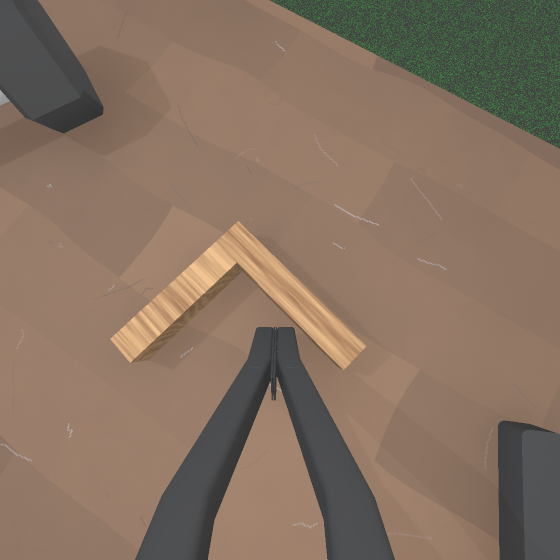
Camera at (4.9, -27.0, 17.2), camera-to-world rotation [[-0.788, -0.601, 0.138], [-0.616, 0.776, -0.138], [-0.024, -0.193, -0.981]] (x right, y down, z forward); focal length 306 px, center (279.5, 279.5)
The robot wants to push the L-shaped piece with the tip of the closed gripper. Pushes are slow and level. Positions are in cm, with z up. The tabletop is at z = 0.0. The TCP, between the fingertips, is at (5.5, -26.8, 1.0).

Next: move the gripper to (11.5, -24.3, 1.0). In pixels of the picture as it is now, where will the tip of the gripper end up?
(159, 305)

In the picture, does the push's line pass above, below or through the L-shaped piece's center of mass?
Below it

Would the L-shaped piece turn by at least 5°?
Yes.
